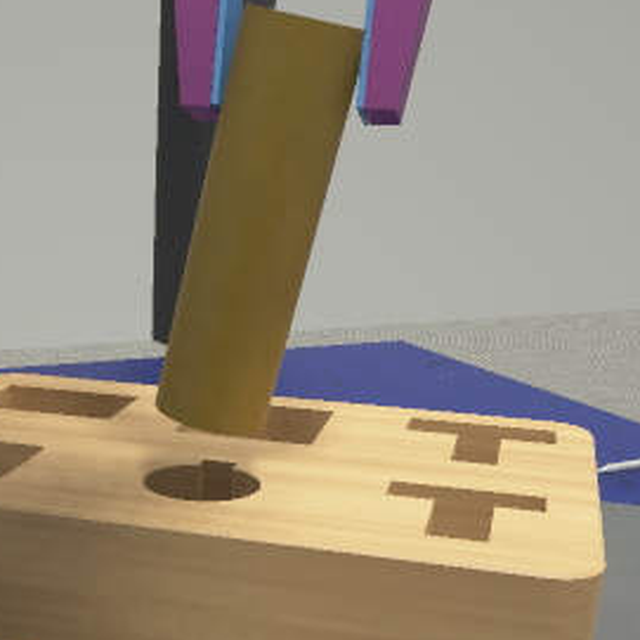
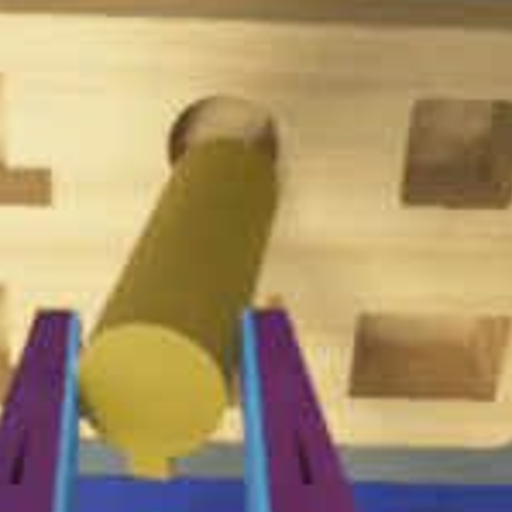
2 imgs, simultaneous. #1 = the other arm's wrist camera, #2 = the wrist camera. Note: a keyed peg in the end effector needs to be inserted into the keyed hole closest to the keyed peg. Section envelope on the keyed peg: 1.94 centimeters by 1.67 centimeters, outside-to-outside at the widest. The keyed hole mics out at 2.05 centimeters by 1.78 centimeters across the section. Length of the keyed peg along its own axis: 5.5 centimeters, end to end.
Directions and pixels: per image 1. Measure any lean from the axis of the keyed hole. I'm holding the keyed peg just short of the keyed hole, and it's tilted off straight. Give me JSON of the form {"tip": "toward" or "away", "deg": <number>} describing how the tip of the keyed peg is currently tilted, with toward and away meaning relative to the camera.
{"tip": "away", "deg": 3}

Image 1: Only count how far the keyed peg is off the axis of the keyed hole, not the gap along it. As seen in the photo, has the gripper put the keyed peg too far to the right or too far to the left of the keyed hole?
It has put it too far to the right.

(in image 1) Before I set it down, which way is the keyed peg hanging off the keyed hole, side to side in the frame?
Right

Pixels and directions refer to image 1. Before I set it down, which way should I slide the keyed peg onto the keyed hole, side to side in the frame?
Left

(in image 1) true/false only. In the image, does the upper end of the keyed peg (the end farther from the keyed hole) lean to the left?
false

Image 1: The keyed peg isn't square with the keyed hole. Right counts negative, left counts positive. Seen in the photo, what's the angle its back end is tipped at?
-11°

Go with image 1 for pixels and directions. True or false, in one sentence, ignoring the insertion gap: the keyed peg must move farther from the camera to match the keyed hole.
False, it must not move farther from the camera.
